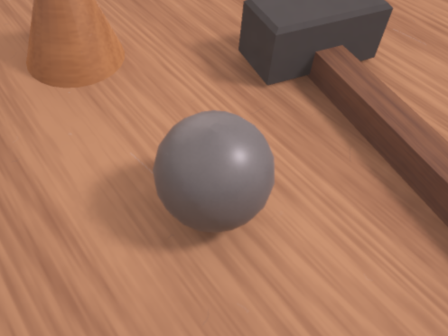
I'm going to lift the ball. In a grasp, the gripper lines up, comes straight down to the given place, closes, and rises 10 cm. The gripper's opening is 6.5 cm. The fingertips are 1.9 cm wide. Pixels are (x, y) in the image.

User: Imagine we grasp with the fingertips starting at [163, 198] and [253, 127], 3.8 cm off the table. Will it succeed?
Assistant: Yes
